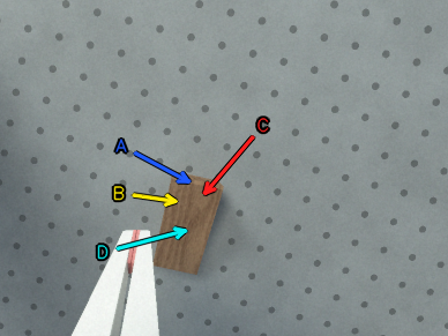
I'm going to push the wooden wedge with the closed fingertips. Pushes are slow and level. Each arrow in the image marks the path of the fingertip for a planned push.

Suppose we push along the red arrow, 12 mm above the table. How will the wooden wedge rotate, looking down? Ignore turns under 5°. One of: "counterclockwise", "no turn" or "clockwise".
no turn
